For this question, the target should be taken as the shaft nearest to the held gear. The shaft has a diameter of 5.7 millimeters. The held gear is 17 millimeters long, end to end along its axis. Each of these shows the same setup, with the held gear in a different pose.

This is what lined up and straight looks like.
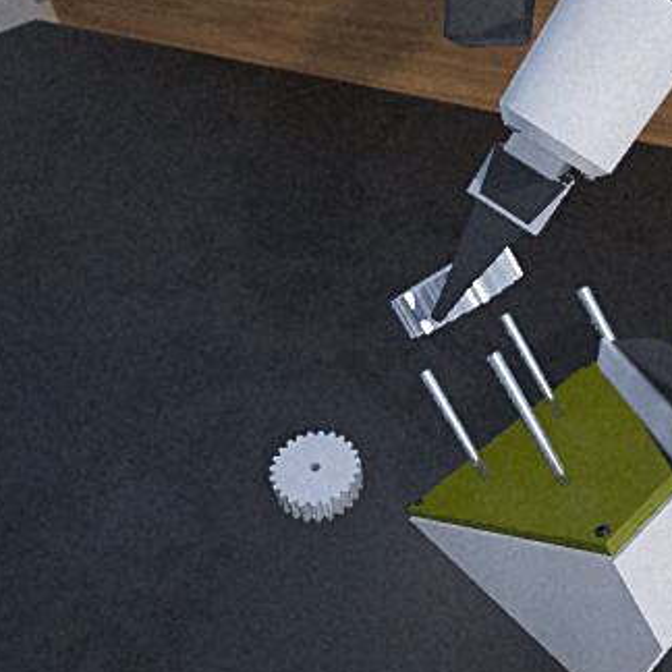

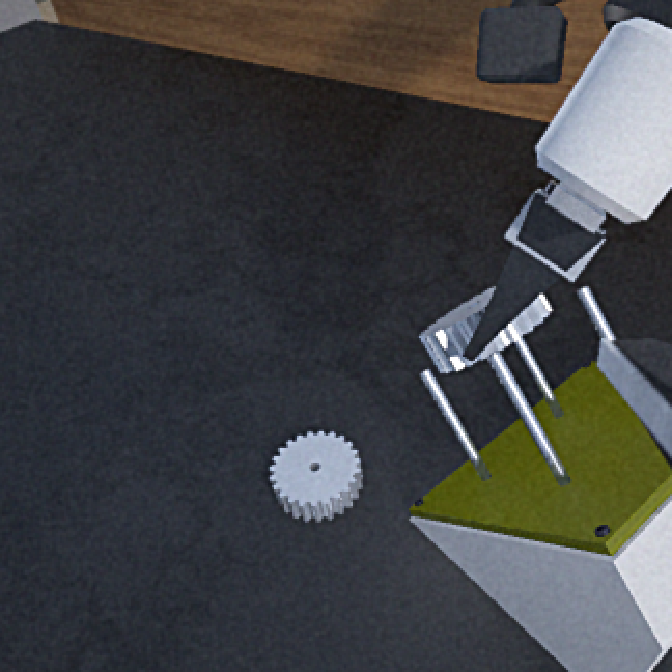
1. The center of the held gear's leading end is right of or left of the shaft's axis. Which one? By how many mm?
3.2 mm right
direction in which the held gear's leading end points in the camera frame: [0.52, 0.84, 0.16]

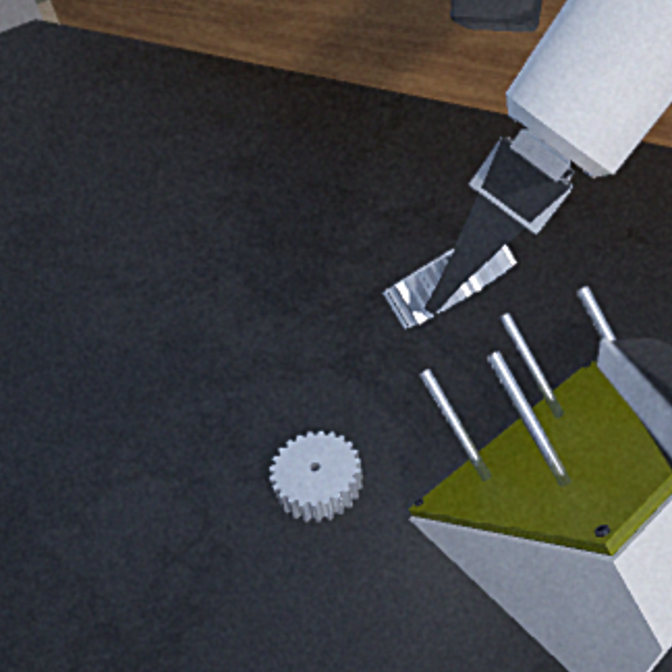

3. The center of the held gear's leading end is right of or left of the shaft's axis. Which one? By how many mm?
0.4 mm left
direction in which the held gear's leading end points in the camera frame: [0.52, 0.84, 0.15]

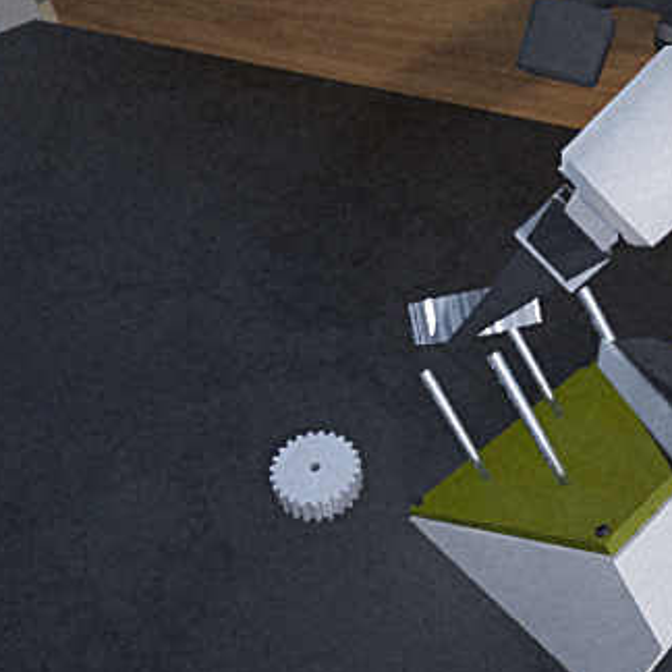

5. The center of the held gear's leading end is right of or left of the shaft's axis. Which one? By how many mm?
1.2 mm left
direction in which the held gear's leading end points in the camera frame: [0.19, 0.97, 0.11]

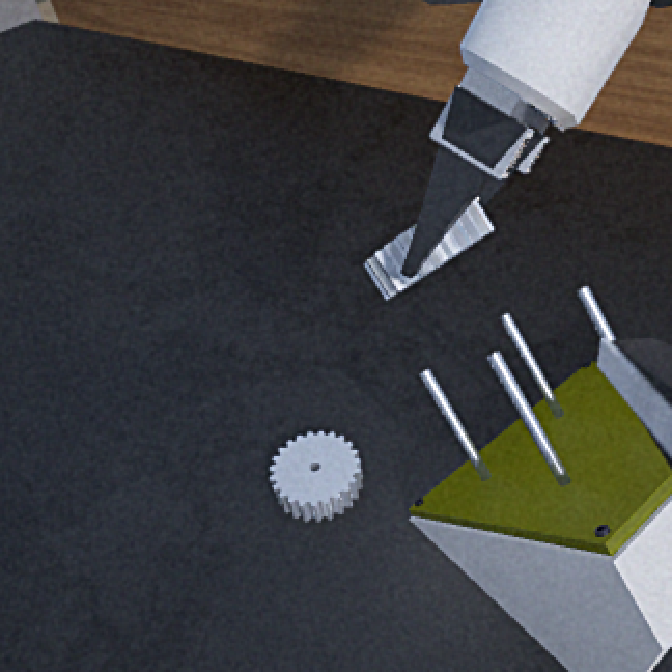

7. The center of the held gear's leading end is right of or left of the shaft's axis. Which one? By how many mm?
1.1 mm left
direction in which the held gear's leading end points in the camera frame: [0.54, 0.83, 0.10]
